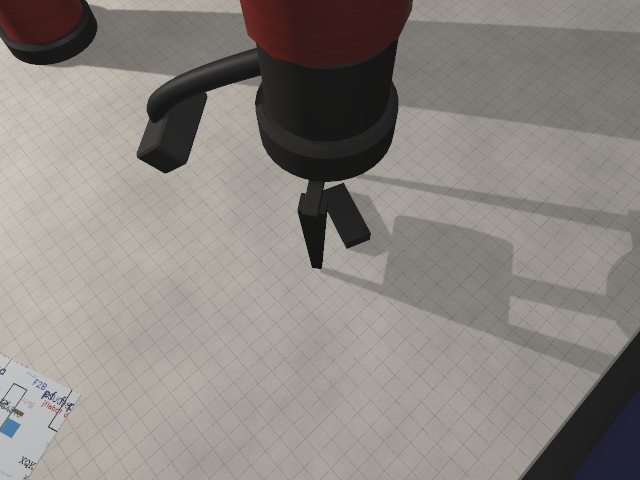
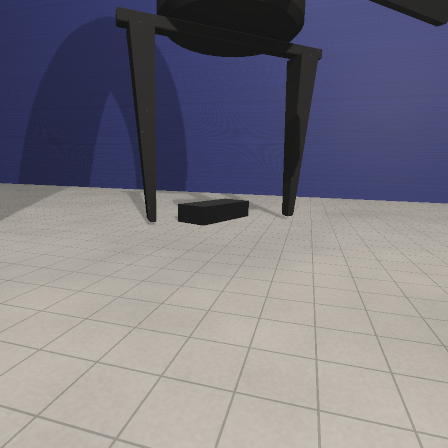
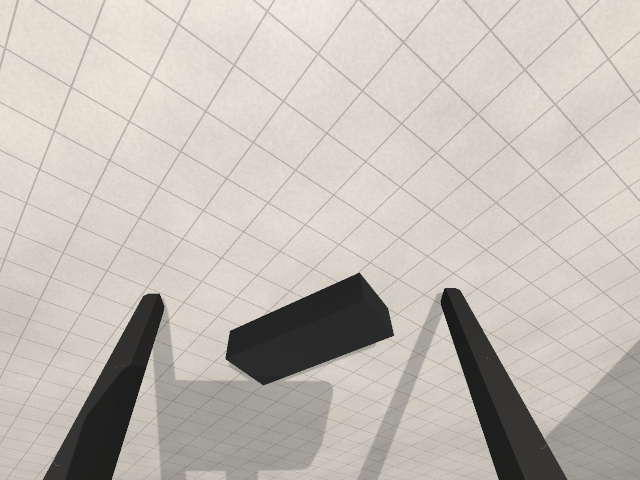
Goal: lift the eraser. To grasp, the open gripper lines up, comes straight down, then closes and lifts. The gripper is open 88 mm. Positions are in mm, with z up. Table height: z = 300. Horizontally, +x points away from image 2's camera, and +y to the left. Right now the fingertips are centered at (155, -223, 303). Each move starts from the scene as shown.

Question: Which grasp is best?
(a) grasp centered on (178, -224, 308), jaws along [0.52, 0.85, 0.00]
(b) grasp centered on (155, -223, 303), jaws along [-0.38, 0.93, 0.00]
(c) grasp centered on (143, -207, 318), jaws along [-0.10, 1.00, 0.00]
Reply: (a)
